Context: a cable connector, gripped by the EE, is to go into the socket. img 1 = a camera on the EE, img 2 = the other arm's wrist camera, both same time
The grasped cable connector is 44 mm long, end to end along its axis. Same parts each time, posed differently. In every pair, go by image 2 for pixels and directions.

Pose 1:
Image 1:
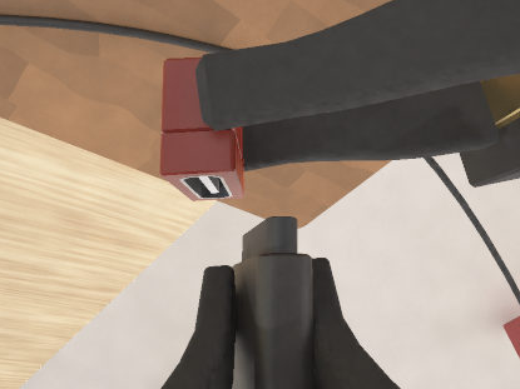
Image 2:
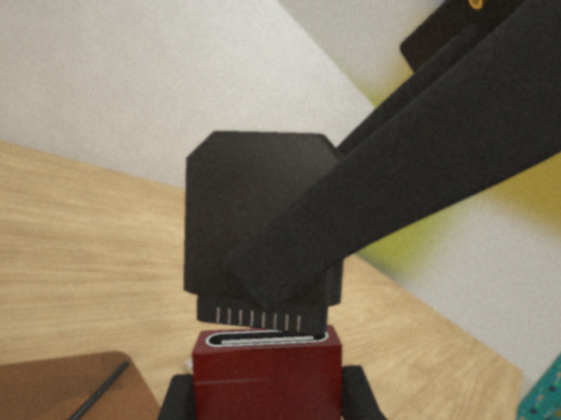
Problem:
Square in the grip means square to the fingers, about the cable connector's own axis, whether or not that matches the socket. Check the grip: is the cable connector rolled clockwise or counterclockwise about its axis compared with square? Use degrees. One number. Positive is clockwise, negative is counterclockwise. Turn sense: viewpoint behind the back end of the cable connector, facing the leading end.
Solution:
13
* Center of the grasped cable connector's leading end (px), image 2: (260, 324)

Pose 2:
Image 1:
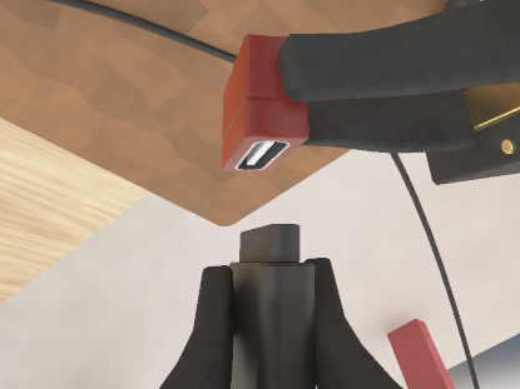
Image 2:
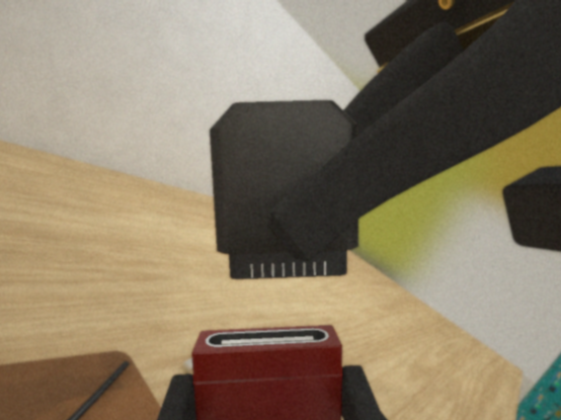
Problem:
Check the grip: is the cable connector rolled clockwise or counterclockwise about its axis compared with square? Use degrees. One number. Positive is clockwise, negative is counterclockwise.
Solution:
15
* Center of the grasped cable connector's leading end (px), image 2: (288, 275)

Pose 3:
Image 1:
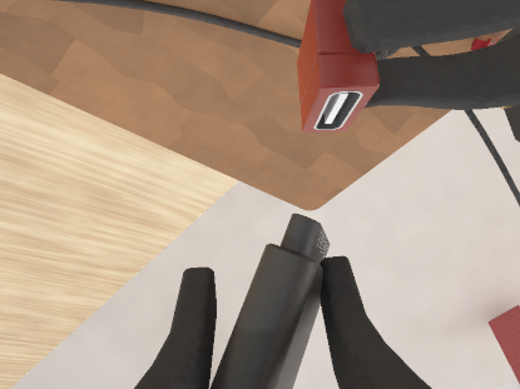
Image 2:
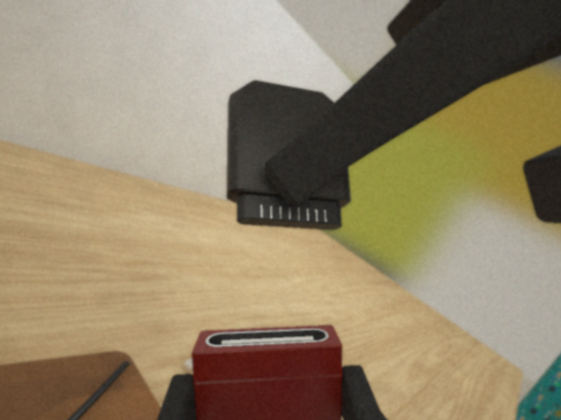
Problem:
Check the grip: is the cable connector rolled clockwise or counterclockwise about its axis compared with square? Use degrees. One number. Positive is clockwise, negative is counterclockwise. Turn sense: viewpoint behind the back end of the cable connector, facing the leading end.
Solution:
-12
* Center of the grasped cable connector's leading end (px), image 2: (291, 224)

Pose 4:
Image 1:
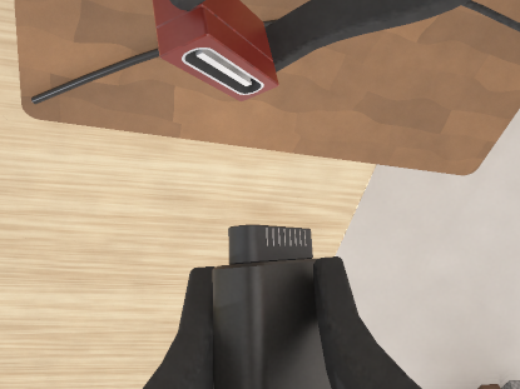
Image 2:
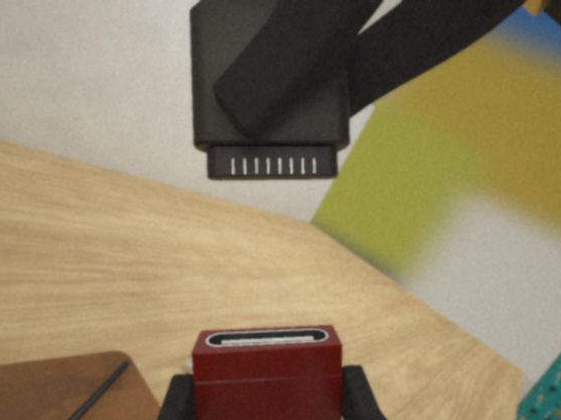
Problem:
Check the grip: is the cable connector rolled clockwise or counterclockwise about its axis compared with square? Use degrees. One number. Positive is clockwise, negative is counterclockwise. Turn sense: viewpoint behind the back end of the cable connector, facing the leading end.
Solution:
-29
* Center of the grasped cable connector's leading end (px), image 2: (273, 178)

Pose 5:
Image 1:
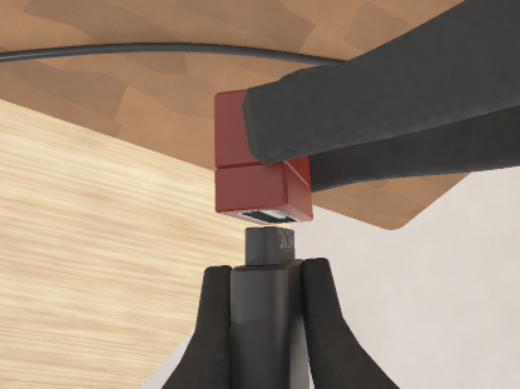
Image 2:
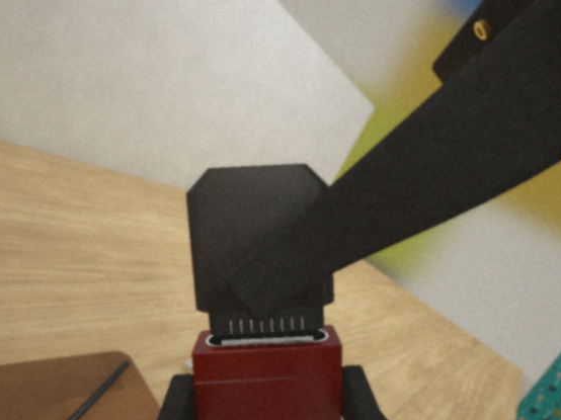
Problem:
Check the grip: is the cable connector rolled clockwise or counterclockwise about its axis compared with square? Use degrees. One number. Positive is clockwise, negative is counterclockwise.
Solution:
-11
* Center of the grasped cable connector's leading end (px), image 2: (267, 328)
